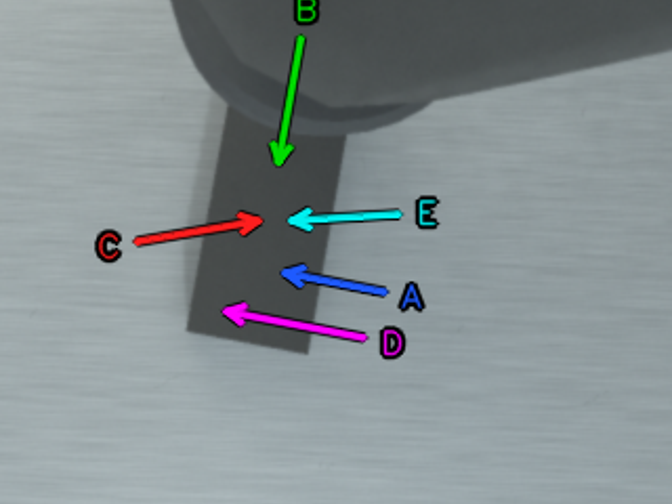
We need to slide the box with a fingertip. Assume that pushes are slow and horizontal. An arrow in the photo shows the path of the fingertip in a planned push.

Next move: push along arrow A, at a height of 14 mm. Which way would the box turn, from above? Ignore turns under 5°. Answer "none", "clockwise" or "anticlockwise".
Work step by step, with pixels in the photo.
The push goes from (384, 291) to (285, 273).
In the photo, it goes mostly left.
The center of mass is at (267, 223).
The push's line passes below the center of mass.
Pushing left, below the center of mass, turns it clockwise.
Answer: clockwise
